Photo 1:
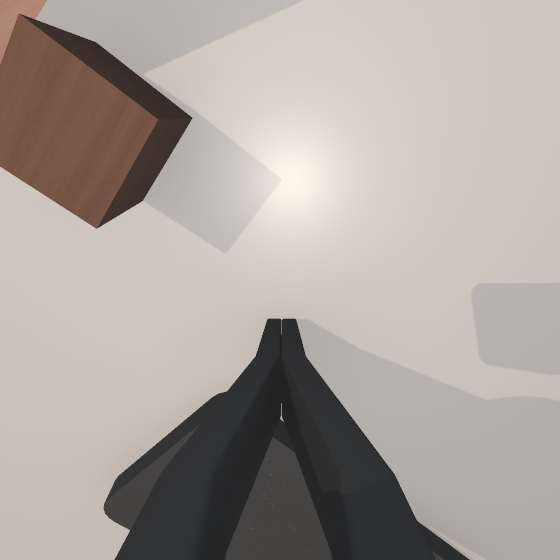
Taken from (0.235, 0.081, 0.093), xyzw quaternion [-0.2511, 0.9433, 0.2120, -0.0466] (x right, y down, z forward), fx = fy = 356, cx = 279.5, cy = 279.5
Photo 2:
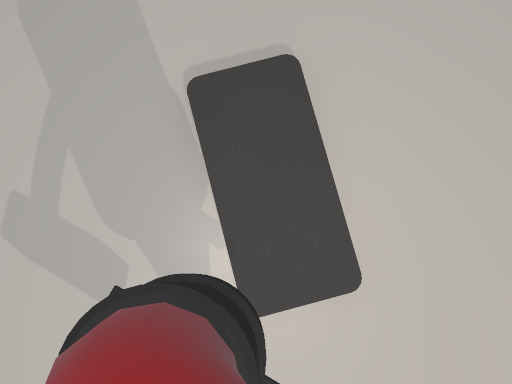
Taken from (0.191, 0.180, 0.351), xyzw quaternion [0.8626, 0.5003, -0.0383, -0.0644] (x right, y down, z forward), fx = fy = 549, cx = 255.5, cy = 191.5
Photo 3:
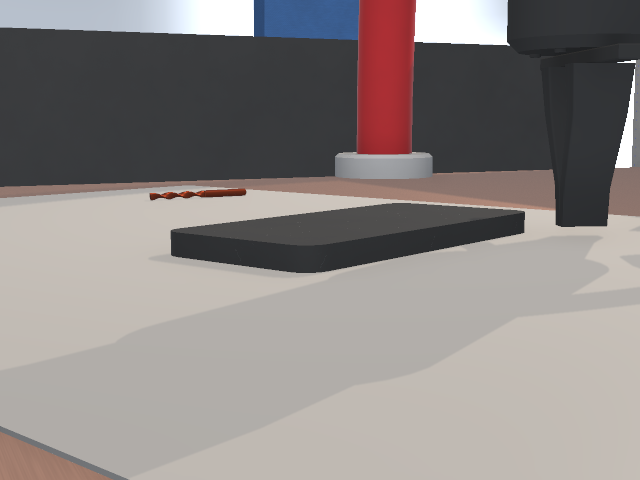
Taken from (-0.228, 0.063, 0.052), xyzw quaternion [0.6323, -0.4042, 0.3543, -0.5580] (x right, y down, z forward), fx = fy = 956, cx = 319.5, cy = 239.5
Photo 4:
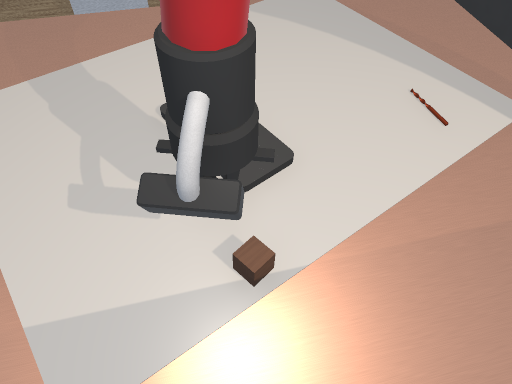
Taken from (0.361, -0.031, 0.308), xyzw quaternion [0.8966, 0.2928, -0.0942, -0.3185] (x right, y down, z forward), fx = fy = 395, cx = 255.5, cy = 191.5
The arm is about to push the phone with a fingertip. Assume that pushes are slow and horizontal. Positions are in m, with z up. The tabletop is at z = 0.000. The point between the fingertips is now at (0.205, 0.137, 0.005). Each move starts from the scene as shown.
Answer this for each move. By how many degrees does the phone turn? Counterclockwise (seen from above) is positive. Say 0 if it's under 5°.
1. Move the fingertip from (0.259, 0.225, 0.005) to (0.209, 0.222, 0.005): 0
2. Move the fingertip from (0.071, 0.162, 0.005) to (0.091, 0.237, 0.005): -27
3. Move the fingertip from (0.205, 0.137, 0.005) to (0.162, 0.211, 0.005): 25
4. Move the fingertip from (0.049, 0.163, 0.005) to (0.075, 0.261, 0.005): -30
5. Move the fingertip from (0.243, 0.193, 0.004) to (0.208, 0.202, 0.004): 0
